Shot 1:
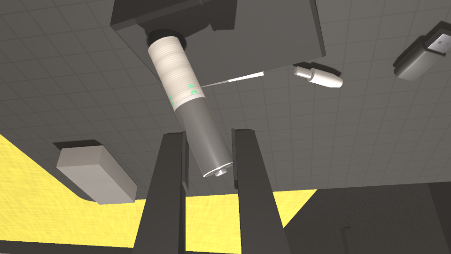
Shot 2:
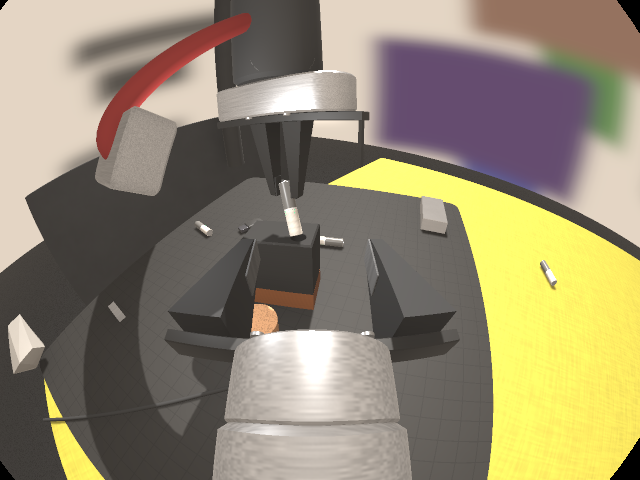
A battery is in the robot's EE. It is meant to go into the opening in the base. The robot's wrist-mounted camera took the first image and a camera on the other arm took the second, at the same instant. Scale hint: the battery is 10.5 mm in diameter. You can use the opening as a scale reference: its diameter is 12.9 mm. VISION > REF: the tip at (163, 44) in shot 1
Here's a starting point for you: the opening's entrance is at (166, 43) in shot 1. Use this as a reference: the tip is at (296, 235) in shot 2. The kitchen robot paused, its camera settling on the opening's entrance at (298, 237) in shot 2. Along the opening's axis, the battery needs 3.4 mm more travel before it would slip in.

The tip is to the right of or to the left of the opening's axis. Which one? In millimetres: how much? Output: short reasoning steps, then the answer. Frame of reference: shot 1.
Tip at (163, 44), opening at (166, 43)
Gap along the axis ≈ 3.4 mm
Pushed straight in, it lands at (163, 36)
Its miss has a component of 3.2 px to the left
Scale that way ≈ 3.09 px/mm
Offset = 3.2 / 3.09 = 1.0 mm
Answer: left, 1.0 mm
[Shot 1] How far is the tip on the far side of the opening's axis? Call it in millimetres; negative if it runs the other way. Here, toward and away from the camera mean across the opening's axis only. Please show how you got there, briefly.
Shot 1: tip at (163, 44), opening at (166, 43)
Shot 2: tip at (296, 235), opening at (298, 237)
Let g be the gap along the axis, d the offset away from shot 1's camera, and s the offset to the right in shot 1
s ≈ -1.0 mm
In shot 1 it looks 0.6 mm out along the axis: 0.75 g + 0.67 d = 0.6
In shot 2 it looks -1.5 mm across the axis (right is positive): 0.73 d - 0.68 s = -1.5
Solving: g = 3.5 mm, d = -3.0 mm
Answer: -3.0
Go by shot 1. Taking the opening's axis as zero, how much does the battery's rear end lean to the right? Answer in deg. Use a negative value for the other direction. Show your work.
Tip at (163, 44)
30 mm back along its center line: (200, 128)
If it were straight, that would be at (155, 126)
The difference has a component of 46.1 px to the right
At about 3.44 px/mm, that's 46.1 / 3.44 = 13.4 mm
Its rear end leans asin(13.4 / 30) = 27° that way, so its tip points to the left
Answer: 27
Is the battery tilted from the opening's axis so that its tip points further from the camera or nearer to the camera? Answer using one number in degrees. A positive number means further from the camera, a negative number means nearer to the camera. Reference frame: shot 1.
-12
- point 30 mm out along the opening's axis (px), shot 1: (160, 121)
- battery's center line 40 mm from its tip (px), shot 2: (285, 187)
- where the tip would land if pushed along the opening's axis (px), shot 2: (296, 238)
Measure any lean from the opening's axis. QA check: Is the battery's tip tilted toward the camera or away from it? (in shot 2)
The tip is tilted 28° toward the camera.
